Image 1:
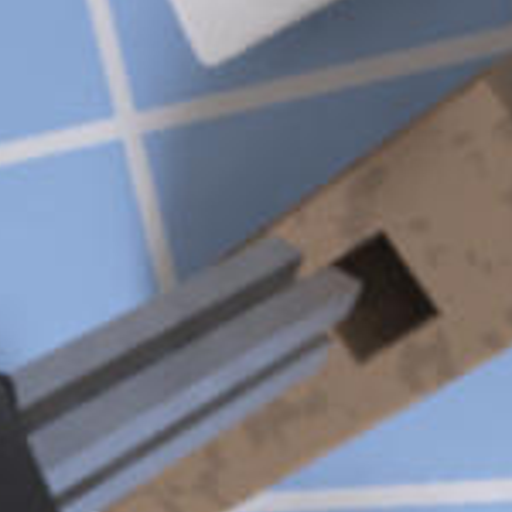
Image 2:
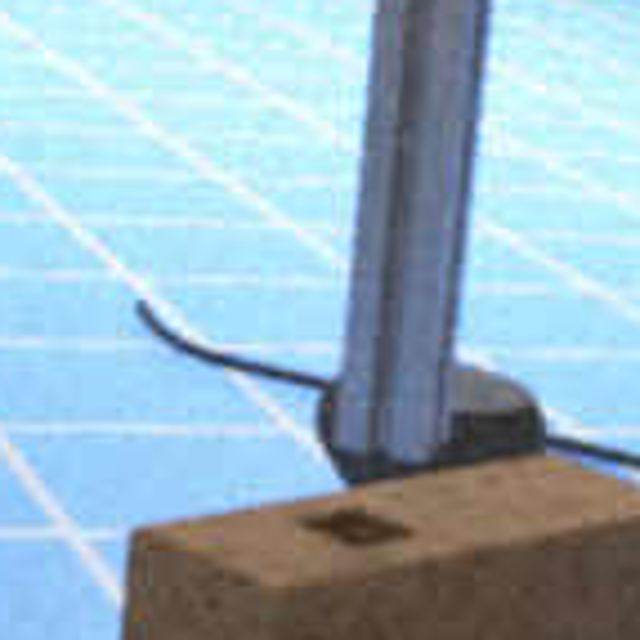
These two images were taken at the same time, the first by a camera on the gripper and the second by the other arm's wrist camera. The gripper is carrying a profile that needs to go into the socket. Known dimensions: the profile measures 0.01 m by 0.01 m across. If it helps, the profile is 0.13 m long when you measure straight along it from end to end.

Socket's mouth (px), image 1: [369, 296]
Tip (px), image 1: [297, 301]
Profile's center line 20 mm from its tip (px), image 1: [199, 358]
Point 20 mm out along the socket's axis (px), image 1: [275, 355]
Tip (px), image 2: [391, 442]
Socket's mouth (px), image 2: [356, 527]
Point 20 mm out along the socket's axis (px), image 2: [376, 352]
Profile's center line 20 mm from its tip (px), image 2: [409, 262]
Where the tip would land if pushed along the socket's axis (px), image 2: [380, 535]
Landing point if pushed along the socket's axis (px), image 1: [346, 271]
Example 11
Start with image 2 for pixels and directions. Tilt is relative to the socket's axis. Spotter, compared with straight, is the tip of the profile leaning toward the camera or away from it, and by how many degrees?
Away from the camera, 2°
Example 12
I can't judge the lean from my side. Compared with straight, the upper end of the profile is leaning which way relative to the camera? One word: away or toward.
toward
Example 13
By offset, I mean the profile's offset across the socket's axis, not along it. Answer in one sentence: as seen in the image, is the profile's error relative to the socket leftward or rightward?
Its error is rightward.
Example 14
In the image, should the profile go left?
Yes
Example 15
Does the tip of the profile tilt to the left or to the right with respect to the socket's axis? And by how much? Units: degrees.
1° right
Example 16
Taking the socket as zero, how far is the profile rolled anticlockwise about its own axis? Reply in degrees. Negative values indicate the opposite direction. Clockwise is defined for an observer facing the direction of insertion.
28
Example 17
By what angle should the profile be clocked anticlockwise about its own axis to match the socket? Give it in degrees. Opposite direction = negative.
-28
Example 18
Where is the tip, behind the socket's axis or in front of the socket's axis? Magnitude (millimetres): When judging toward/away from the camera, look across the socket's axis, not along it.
2.0 mm in front
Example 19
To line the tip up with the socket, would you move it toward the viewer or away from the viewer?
Away
